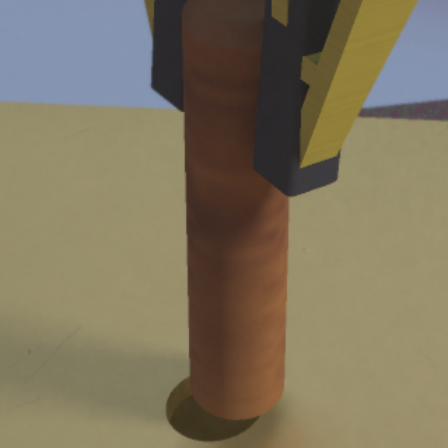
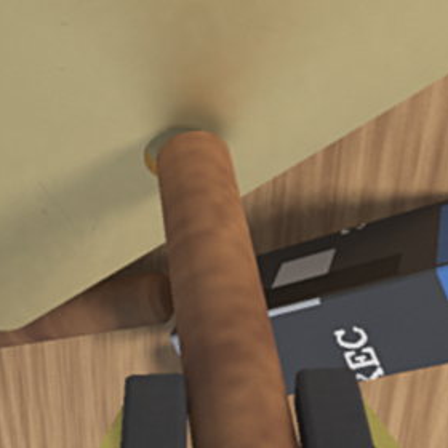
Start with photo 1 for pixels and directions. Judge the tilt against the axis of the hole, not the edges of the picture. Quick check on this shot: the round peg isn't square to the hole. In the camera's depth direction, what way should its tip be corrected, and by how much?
Toward the camera, 4°
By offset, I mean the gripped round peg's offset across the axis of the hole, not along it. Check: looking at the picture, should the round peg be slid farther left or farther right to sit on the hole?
Farther left
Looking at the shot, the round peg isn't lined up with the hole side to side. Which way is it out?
Right
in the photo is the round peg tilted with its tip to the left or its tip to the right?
left
